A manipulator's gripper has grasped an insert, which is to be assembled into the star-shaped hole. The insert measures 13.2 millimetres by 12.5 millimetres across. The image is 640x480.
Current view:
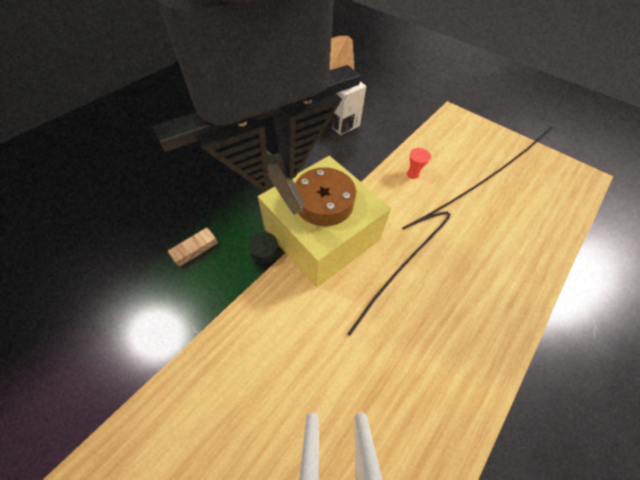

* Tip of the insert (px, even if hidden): (297, 207)
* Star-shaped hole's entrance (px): (323, 191)
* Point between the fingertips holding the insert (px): (276, 179)
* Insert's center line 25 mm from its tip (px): (288, 191)
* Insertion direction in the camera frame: [-0.03, 0.54, 0.84]
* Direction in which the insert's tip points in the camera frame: [0.19, 0.35, 0.92]
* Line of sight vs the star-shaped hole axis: 42°
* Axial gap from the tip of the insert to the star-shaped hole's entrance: 8.2 mm
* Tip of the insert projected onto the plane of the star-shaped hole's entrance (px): (297, 214)
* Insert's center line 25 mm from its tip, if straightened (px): (296, 185)
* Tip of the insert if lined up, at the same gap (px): (324, 185)
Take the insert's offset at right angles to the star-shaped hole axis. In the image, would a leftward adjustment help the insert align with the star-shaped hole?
No
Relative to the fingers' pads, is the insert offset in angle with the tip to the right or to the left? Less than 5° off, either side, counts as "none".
Right
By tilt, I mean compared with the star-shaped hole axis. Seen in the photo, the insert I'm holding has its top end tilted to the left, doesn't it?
Yes
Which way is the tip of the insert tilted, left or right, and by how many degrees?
Right, 13 degrees
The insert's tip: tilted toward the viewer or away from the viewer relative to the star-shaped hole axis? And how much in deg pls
12° away
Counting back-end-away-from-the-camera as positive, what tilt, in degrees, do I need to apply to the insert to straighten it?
12 degrees
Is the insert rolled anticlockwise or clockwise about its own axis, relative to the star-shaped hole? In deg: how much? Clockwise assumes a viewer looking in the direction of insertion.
8° clockwise
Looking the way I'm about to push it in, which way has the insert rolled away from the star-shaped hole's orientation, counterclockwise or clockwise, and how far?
Clockwise, 8°.
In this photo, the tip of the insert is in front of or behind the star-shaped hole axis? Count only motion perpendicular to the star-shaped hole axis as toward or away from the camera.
In front
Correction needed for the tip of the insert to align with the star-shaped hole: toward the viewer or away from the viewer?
Away
